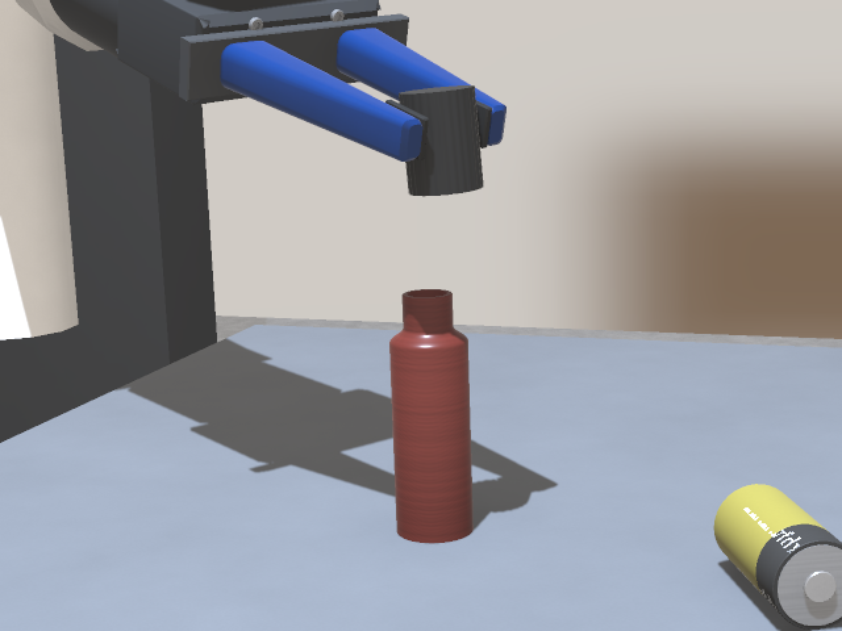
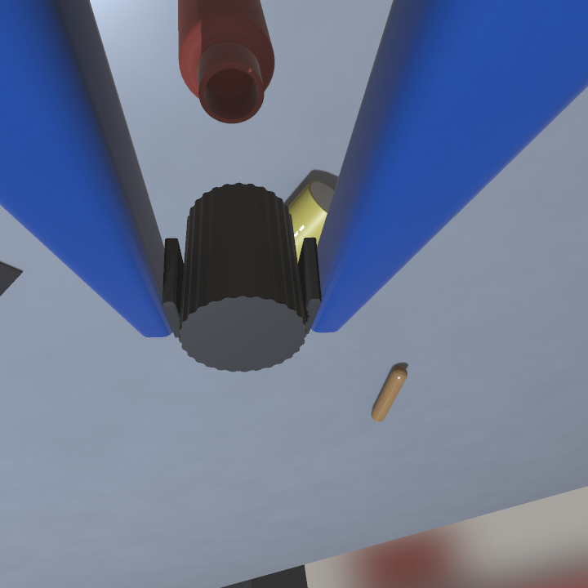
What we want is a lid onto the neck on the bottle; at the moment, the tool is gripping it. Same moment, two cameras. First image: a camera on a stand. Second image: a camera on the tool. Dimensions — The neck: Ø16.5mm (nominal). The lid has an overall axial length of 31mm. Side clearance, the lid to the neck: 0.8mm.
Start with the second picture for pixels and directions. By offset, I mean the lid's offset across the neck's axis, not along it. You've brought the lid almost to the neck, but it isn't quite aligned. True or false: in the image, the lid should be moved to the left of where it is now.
False
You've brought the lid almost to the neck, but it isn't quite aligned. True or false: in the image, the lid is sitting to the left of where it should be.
True
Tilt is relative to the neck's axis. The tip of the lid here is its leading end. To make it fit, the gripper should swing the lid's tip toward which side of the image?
Left
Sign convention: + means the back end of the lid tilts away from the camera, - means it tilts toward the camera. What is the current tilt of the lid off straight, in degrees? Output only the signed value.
-2
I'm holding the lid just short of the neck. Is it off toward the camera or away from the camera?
It's off away from the camera.
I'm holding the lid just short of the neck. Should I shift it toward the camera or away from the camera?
I should shift it toward the camera.
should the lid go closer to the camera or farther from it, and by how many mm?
closer to the camera, 12 mm
